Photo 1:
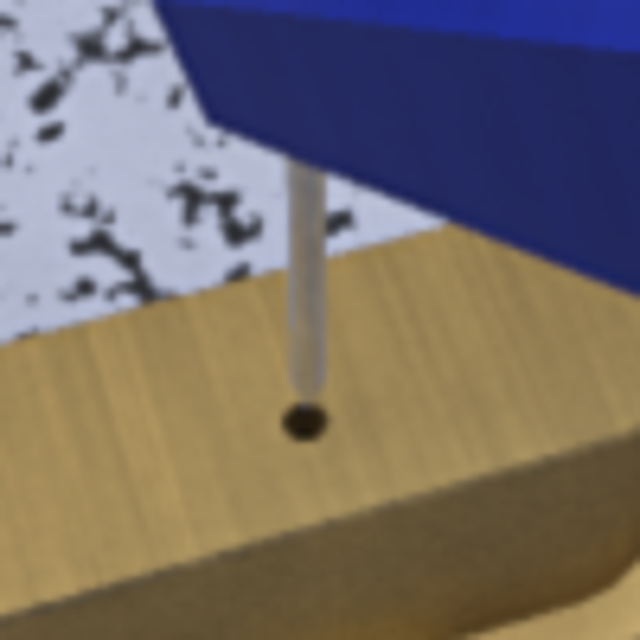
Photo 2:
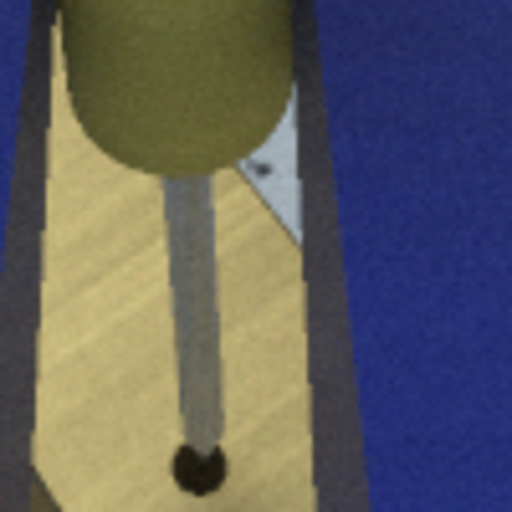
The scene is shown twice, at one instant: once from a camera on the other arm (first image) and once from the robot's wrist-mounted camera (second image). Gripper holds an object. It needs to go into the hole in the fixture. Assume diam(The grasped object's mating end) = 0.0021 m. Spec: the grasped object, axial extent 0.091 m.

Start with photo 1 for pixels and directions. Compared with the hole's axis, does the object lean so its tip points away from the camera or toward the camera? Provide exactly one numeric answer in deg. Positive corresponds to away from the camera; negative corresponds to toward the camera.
0
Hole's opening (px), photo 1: [305, 421]
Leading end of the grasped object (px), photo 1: [308, 404]
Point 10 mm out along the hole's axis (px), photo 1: [304, 338]
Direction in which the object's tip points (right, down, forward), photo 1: [-0.05, 0.54, 0.84]
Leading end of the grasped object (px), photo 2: [205, 455]
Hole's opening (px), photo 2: [199, 466]
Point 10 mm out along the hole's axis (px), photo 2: [193, 377]
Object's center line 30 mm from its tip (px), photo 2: [184, 139]
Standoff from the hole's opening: 2 mm
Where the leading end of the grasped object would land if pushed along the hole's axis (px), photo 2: [205, 469]
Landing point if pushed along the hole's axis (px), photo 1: [308, 417]
